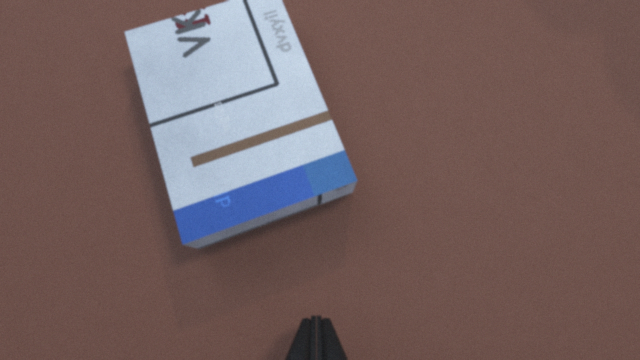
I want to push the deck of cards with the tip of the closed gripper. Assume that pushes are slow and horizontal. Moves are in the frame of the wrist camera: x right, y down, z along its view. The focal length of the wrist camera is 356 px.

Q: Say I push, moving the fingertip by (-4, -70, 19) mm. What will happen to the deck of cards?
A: It slides, and turns counterclockwise by about 25° (seen from above).

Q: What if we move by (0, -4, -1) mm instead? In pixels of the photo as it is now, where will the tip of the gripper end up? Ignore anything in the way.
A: (316, 322)

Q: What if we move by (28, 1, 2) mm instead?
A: (404, 334)
